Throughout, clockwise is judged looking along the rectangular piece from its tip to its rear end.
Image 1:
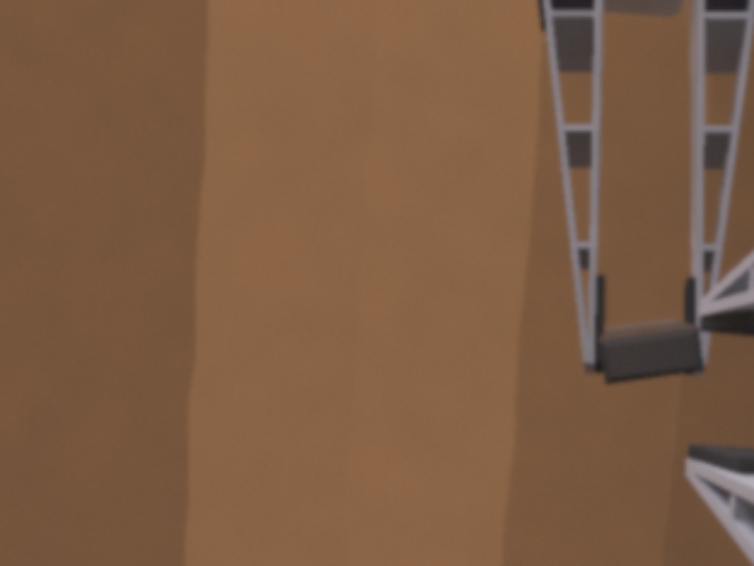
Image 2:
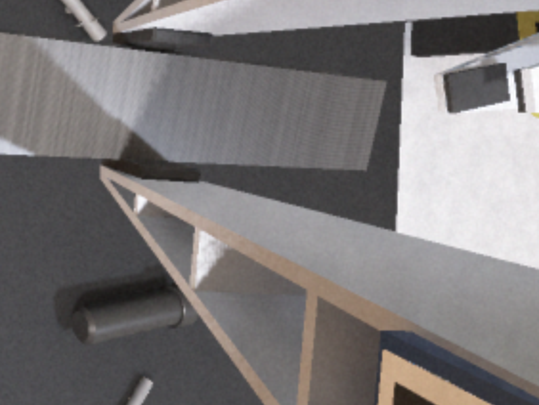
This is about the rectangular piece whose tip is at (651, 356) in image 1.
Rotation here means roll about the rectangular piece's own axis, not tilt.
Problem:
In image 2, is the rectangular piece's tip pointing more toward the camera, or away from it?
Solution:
away
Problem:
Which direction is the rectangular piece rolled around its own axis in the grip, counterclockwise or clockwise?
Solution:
counterclockwise
